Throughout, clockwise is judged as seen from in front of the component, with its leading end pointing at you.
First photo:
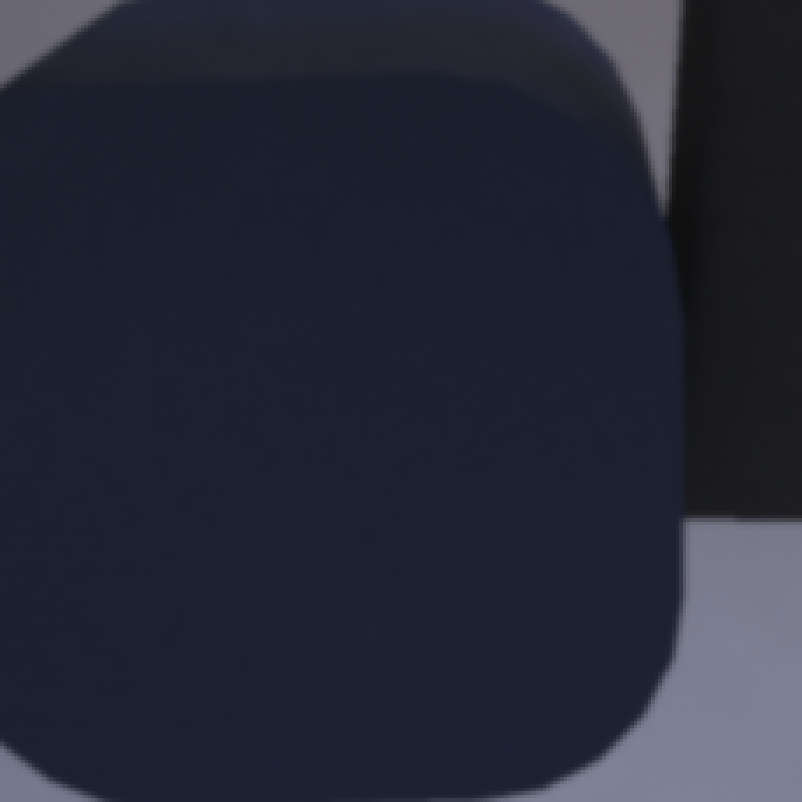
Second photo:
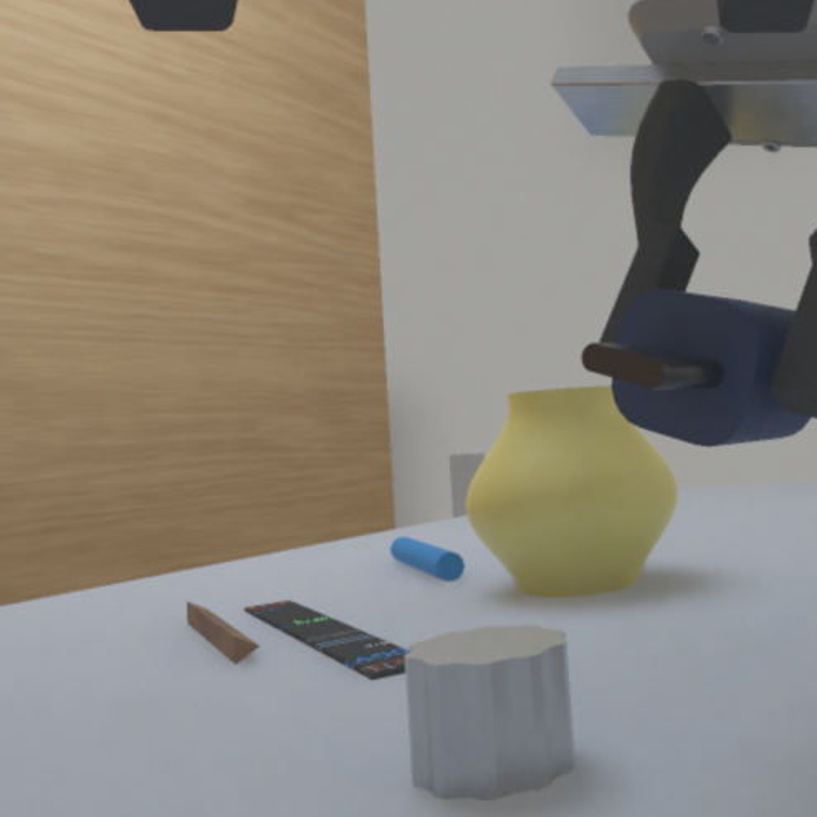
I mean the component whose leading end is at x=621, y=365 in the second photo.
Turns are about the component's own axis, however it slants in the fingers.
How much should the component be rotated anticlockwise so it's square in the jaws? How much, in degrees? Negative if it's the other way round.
+3
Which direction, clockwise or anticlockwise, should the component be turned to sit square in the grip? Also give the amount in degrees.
3° anticlockwise
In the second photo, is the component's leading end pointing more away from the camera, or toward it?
Toward
